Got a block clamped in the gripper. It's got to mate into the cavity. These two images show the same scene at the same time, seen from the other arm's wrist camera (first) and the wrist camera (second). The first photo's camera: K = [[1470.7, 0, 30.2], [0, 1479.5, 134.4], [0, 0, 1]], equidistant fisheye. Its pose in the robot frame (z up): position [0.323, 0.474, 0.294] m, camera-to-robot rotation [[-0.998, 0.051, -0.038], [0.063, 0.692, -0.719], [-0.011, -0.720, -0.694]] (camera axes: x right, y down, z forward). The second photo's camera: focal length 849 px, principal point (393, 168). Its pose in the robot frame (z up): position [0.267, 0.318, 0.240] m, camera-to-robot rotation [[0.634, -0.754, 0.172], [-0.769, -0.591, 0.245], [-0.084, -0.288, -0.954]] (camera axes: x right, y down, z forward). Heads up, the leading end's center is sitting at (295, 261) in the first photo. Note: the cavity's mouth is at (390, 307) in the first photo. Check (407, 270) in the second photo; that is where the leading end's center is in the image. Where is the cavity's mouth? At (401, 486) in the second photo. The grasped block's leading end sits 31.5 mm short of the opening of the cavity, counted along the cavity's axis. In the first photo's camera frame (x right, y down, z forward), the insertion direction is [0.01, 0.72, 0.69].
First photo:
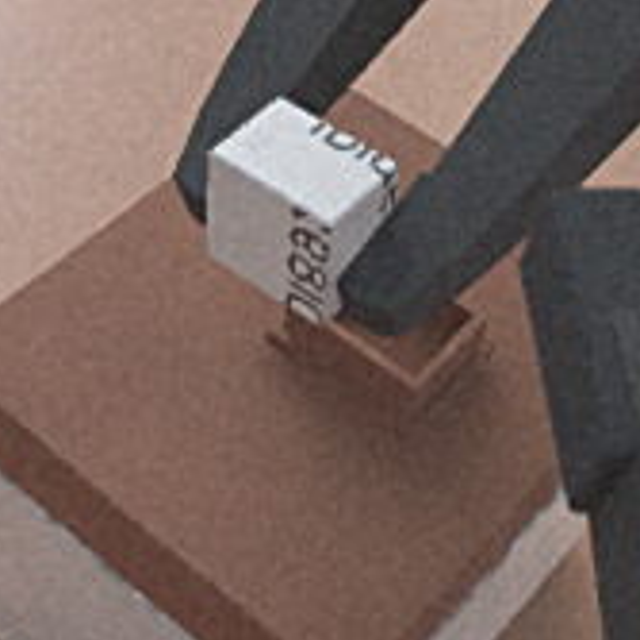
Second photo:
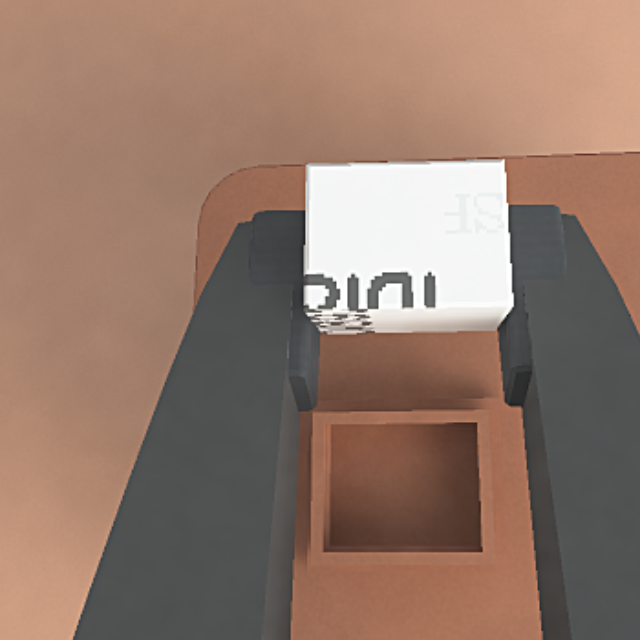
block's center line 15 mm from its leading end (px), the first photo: (302, 187)
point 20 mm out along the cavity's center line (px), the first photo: (410, 228)
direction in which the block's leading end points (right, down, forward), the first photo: [0.07, 0.74, 0.67]
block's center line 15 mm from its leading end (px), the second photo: (406, 244)
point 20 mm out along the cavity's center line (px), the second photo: (389, 496)
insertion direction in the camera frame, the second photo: [0.08, 0.29, 0.95]
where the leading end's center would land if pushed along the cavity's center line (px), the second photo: (420, 304)
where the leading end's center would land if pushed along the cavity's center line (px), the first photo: (271, 389)
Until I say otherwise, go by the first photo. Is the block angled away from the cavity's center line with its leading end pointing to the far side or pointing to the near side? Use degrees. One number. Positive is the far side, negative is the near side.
-0.8
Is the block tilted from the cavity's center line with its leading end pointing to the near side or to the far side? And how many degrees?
0.8° to the near side
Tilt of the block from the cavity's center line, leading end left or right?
right
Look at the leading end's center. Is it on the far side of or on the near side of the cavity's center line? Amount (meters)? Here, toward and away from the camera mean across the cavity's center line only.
0.0228 m to the near side
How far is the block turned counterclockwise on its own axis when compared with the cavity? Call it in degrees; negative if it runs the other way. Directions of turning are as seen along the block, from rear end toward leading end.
+0.3
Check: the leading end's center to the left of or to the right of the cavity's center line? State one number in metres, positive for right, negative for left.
-0.0163
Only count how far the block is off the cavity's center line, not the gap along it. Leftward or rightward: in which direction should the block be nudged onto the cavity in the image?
Rightward
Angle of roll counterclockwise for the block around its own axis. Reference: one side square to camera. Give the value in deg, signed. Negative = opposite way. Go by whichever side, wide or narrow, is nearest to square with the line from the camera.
-34.9
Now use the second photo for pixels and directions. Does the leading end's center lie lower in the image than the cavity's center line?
no
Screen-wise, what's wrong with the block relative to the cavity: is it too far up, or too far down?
It's too far up on the screen.
